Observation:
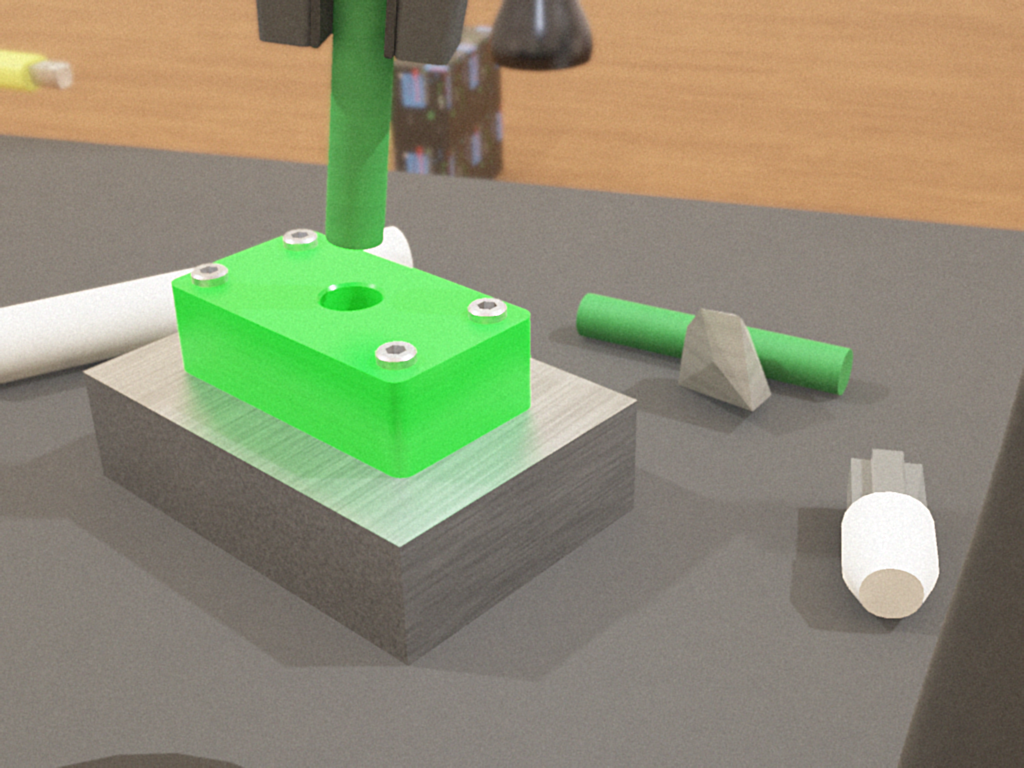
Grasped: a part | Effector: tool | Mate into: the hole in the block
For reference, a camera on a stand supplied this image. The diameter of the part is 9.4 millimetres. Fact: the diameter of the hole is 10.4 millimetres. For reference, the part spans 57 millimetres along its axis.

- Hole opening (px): (350, 296)
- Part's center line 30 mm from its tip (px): (363, 53)
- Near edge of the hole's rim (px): (352, 309)
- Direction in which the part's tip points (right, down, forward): [-0.10, 0.86, 0.50]
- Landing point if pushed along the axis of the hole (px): (359, 297)
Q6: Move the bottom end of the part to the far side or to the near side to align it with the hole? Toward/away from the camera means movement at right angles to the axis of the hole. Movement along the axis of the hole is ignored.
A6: Far side
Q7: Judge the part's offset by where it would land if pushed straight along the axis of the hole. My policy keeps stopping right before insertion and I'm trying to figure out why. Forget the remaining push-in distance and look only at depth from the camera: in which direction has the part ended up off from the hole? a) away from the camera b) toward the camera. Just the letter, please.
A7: b
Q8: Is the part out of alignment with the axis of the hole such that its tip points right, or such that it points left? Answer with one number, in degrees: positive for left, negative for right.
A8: 6.8
